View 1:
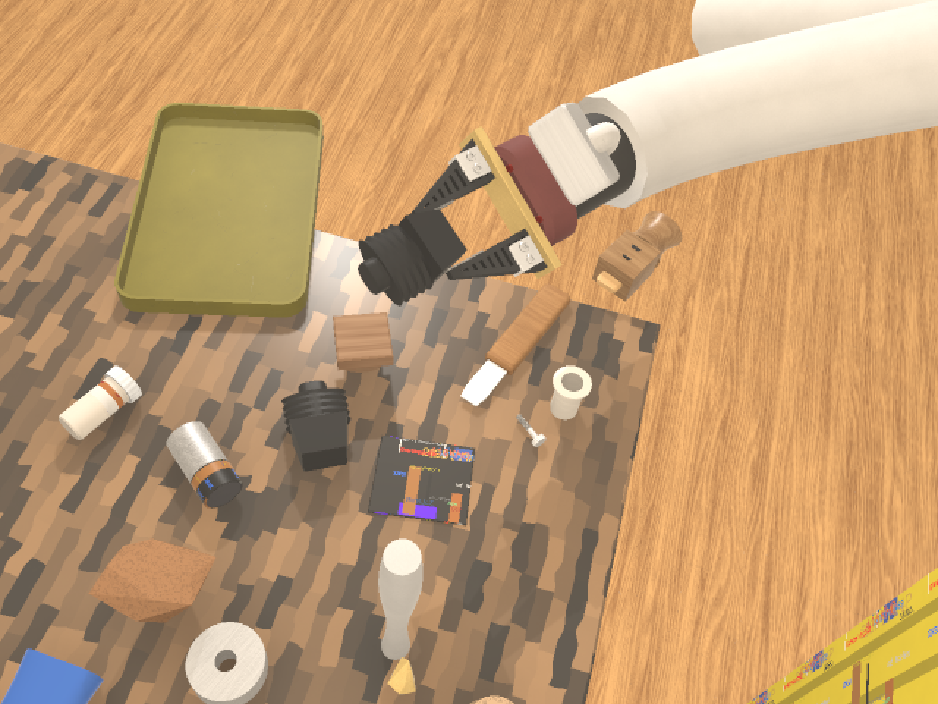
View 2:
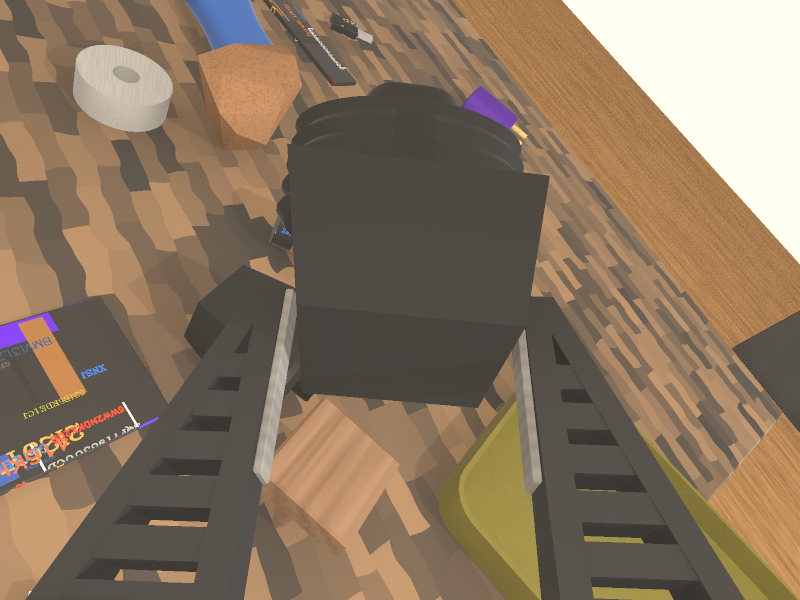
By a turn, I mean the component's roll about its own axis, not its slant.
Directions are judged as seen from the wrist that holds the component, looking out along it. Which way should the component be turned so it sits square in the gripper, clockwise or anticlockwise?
anticlockwise
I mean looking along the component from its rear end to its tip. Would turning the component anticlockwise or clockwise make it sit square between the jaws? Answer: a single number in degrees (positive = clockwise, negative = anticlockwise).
-6
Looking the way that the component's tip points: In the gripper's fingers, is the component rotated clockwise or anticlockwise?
clockwise
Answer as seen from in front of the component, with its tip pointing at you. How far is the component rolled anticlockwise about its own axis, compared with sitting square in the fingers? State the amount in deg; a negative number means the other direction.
6
